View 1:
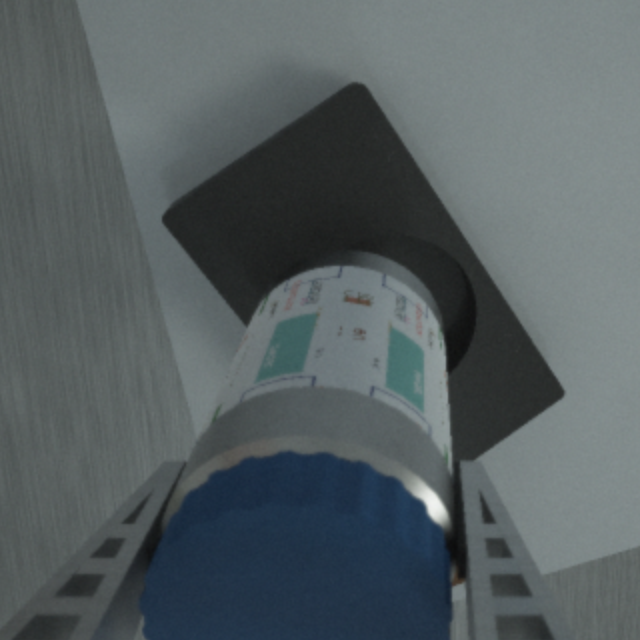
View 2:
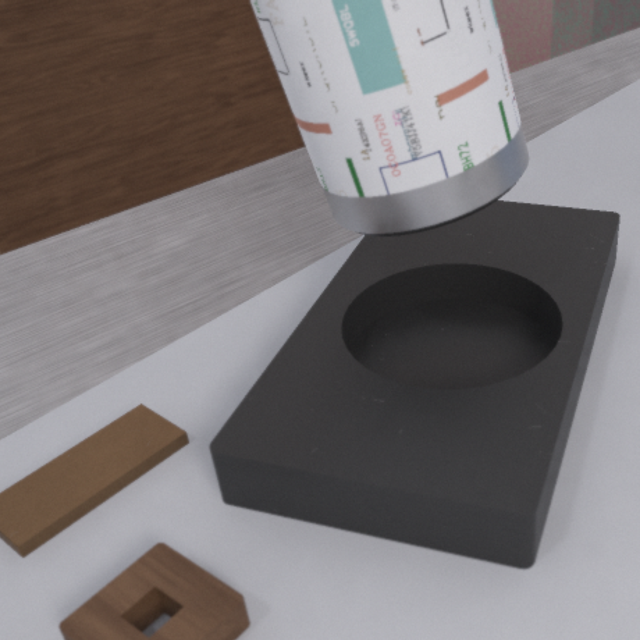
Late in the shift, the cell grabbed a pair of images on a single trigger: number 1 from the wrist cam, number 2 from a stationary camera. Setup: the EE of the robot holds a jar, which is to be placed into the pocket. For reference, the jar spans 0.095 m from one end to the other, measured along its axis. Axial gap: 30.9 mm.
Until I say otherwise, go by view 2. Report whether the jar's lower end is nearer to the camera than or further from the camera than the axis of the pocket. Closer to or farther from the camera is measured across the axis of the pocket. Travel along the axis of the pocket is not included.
further

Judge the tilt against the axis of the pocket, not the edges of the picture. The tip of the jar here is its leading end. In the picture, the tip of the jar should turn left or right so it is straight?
left

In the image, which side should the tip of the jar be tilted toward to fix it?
Left

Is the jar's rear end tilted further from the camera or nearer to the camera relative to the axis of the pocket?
further

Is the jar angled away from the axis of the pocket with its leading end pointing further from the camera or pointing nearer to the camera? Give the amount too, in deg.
nearer, 2.9°

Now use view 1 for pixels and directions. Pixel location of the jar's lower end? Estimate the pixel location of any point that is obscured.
[349, 332]

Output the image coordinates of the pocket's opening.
[392, 320]

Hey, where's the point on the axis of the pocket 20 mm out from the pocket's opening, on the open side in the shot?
[401, 342]

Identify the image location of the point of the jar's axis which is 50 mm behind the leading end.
[329, 446]

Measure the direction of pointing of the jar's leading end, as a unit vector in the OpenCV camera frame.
[0.00, -0.37, 0.93]

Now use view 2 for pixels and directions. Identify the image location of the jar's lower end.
[431, 188]

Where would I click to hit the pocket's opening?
[451, 320]

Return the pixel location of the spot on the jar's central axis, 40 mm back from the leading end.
[386, 45]

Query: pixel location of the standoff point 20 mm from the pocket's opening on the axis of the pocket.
[449, 257]

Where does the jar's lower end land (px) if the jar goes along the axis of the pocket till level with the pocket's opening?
[435, 284]

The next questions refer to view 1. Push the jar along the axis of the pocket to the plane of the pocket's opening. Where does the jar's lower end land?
[341, 299]

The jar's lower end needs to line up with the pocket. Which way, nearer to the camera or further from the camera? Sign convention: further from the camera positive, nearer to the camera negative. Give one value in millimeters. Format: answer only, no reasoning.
13.6

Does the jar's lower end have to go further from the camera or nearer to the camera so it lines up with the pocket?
further
